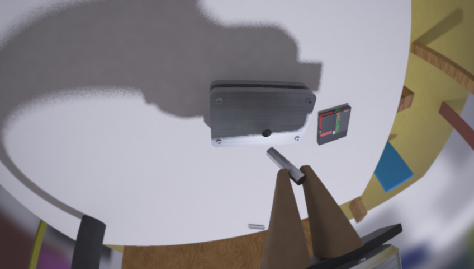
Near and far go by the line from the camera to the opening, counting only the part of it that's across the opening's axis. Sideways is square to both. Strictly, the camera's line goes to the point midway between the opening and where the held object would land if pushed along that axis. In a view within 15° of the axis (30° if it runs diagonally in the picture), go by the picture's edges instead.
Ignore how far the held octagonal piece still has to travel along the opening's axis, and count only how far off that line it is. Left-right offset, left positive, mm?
2 mm
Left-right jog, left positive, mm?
-2 mm
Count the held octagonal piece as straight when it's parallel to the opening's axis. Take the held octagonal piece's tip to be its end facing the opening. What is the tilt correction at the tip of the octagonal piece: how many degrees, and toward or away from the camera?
4.1° toward the camera
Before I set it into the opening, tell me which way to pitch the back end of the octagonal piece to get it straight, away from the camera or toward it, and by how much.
Away from the camera by 4.1°
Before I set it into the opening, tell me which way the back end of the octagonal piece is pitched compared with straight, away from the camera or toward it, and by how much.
Toward the camera by 4.1°
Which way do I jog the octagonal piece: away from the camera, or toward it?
toward
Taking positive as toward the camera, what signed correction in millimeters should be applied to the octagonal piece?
+4 mm
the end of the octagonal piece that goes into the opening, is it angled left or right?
left
